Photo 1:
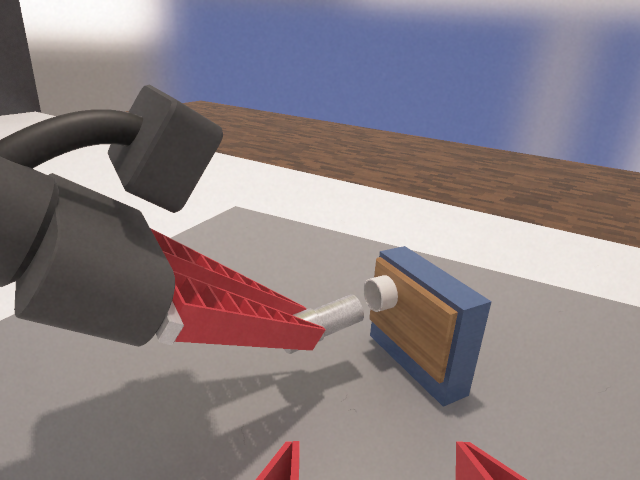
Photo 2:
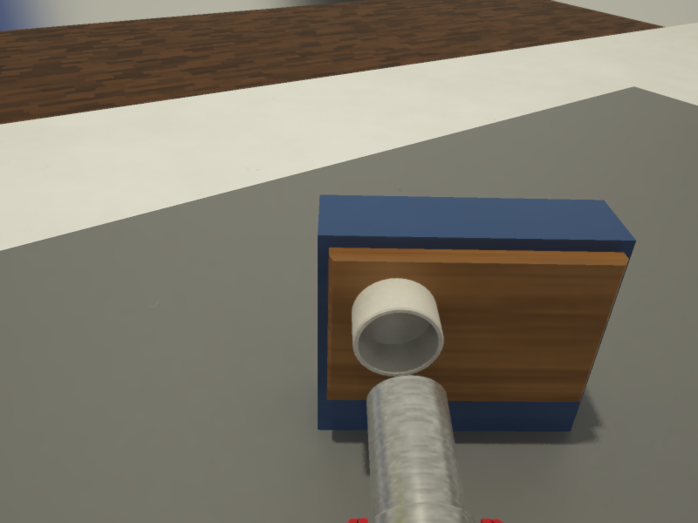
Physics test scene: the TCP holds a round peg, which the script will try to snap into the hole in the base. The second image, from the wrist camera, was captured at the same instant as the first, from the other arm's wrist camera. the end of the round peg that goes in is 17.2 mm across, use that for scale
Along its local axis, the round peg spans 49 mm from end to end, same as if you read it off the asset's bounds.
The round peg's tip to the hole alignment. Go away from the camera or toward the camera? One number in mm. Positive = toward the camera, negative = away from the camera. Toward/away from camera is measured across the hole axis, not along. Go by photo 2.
5.1
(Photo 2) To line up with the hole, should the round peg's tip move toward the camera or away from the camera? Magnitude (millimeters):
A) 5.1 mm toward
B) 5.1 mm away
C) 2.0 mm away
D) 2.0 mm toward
A
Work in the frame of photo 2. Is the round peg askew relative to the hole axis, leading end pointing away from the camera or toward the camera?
toward
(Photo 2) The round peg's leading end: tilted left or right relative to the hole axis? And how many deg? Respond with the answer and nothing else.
right, 1°
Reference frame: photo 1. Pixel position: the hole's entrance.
(372, 295)
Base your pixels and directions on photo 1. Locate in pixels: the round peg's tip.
(356, 307)
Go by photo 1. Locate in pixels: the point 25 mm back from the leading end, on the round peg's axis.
(320, 322)
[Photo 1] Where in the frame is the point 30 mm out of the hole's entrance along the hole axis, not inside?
(330, 306)
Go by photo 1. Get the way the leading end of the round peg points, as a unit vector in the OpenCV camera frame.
[0.87, -0.29, 0.40]
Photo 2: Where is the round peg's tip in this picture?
(406, 400)
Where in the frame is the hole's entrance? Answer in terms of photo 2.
(398, 344)
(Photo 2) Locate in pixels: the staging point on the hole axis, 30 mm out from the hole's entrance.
(412, 452)
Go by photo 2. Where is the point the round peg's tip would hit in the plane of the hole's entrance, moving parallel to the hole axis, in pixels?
(401, 360)
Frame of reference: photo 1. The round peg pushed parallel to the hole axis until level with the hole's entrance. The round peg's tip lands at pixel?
(372, 303)
